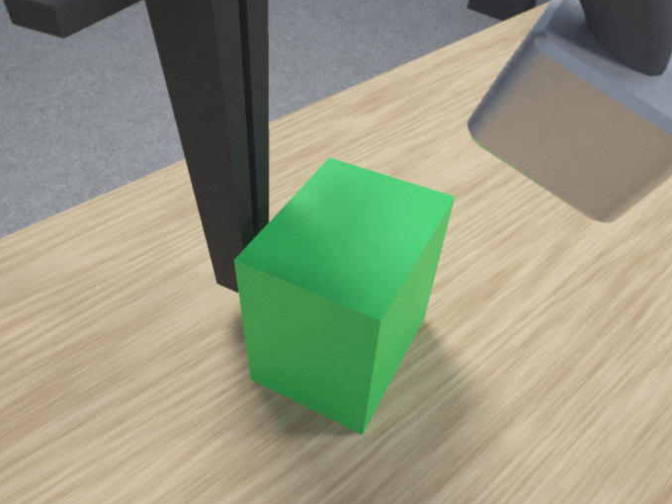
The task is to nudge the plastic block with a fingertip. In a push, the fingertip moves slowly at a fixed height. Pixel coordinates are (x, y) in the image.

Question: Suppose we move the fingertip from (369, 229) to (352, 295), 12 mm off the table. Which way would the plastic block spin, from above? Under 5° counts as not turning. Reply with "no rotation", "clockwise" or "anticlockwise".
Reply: no rotation
